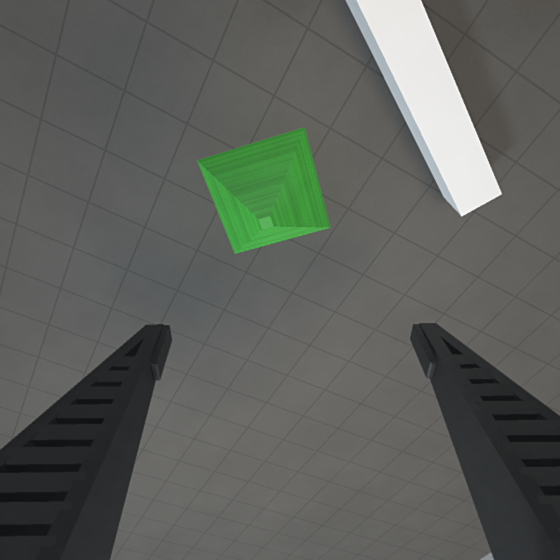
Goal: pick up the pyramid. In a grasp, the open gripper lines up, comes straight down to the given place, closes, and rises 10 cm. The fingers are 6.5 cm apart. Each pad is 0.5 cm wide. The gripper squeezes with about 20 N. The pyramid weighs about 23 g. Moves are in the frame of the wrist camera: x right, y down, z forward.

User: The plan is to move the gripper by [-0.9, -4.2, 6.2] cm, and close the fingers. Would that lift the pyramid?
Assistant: No

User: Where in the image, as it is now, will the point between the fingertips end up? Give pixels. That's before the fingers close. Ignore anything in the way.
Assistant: [265, 213]
